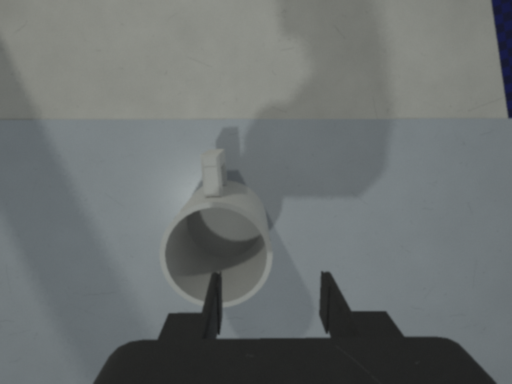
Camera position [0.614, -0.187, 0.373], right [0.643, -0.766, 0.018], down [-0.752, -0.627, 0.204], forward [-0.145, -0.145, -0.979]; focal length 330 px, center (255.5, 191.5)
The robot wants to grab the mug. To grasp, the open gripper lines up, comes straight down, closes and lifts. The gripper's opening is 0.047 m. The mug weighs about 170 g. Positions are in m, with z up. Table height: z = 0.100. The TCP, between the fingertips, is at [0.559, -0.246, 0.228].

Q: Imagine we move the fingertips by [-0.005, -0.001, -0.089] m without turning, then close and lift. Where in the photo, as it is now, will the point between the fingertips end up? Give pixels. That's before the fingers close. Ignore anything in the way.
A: [260, 238]

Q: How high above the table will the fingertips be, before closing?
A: 0.039 m

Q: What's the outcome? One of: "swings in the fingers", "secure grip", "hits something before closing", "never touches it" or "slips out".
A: secure grip

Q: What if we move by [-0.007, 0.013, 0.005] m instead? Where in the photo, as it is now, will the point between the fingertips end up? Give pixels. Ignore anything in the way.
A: [241, 293]

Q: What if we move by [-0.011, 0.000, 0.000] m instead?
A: [256, 309]

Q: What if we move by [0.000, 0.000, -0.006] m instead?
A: [270, 287]

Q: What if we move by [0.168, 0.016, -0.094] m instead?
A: [405, 34]

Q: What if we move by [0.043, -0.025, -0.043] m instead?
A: [344, 230]

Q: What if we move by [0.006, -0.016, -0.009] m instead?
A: [300, 294]

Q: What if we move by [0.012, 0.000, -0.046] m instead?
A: [279, 241]
